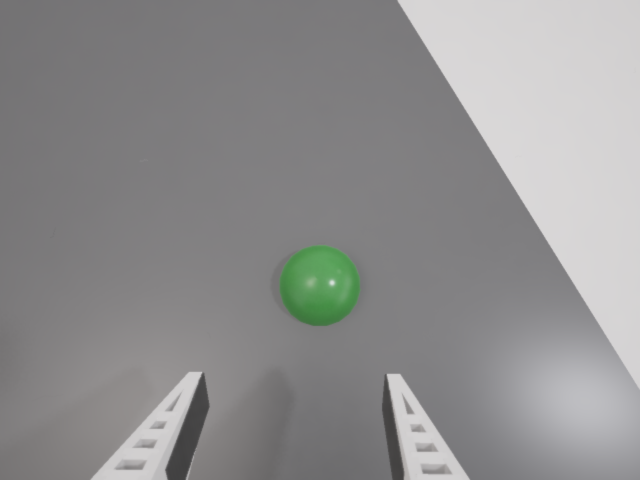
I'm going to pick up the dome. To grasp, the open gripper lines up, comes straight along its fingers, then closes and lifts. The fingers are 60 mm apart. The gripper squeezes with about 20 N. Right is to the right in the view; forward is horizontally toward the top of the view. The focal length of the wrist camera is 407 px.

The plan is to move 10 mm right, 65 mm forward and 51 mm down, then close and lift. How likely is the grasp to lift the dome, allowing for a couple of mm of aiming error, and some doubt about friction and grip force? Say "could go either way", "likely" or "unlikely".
could go either way

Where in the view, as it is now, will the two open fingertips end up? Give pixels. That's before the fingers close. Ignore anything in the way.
(265, 252) and (382, 252)

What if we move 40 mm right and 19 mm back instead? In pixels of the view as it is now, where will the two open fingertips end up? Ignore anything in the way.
(325, 451) and (511, 454)

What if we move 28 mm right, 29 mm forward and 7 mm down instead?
(292, 309) and (450, 310)
